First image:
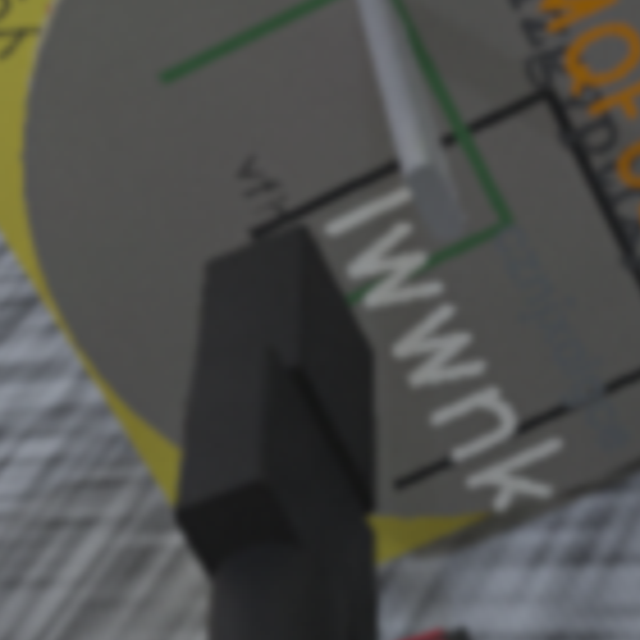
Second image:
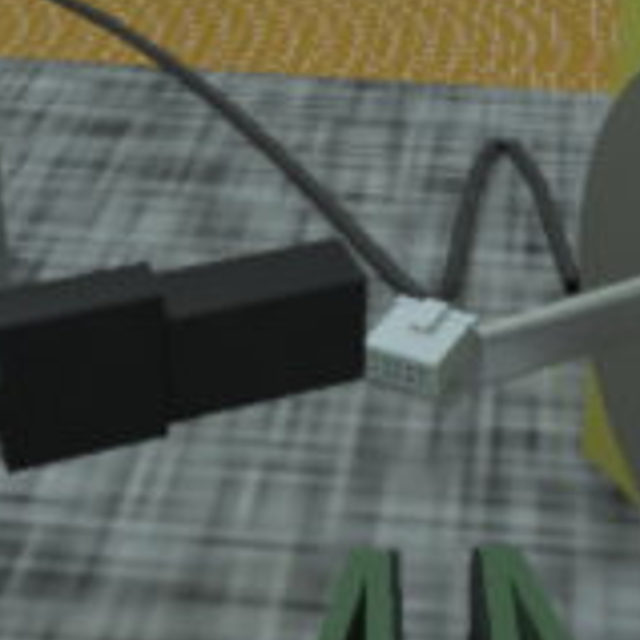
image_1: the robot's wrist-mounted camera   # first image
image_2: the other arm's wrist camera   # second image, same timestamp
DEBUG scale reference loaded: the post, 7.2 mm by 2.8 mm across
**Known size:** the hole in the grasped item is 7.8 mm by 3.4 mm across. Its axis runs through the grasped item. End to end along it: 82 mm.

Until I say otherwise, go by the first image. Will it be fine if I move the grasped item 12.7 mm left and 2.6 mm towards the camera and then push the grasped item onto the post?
No. That move goes the wrong way. Swing the grasped item's tail end 5.3° right, pivoting on its leading end. Move the grasped item 12.7 mm right and 2.6 mm towards the camera. Then push it straight on.
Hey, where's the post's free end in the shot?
(435, 202)
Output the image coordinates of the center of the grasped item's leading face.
(290, 308)
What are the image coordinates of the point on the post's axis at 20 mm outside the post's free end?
(470, 322)
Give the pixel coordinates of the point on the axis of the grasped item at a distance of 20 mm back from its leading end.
(284, 452)
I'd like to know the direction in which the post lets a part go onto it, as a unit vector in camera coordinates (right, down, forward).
[-0.04, -0.43, 0.90]
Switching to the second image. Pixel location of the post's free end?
(474, 359)
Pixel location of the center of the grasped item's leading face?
(352, 307)
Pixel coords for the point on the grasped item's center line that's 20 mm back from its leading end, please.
(167, 347)
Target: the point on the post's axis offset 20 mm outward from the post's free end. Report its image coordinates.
(296, 414)
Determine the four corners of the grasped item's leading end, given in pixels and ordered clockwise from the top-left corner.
(338, 234), (369, 277), (366, 381), (335, 336)
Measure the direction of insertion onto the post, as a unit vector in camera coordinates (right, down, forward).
[0.87, -0.19, 0.45]
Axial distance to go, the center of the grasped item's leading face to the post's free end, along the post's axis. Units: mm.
7.3 mm
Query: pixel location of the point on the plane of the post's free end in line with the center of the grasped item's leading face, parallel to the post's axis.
(412, 290)
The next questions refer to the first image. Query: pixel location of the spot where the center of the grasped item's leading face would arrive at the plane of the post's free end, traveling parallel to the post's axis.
(284, 265)
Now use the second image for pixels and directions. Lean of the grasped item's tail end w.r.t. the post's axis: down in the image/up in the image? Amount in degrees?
3.6° up
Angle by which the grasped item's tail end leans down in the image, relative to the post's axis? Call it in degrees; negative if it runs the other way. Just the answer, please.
-3.6
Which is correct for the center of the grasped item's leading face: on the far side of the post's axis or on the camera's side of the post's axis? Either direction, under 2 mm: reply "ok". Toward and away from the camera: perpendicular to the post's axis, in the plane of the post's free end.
far side
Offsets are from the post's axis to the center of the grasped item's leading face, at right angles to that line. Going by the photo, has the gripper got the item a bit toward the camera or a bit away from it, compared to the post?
A bit away from the camera, 9.7 mm.
